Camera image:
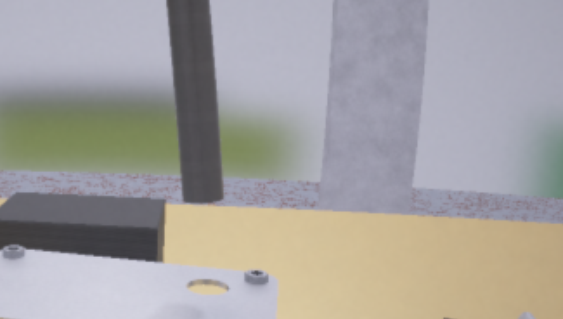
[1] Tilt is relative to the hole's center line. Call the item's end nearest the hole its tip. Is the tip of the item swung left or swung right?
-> It's swung right.

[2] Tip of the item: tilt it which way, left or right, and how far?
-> 7° to the left

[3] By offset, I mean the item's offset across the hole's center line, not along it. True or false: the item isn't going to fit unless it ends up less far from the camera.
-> True

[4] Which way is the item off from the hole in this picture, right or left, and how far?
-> Left, 2 mm
